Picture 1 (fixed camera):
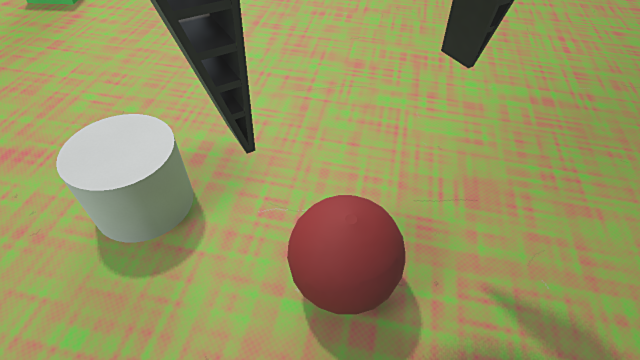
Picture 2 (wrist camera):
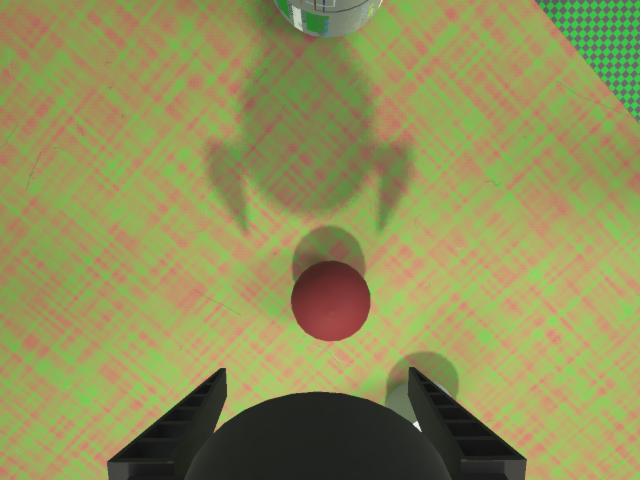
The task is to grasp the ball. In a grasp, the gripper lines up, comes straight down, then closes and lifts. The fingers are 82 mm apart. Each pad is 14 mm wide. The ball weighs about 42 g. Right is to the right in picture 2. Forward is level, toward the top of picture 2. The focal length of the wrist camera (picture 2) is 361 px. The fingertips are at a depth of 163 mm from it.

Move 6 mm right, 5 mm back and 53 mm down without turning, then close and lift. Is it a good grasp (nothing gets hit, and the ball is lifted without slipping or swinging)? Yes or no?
No

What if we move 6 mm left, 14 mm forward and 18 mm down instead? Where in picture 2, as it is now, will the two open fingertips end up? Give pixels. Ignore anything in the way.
(222, 335) and (388, 335)

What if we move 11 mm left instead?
(201, 382) and (383, 381)
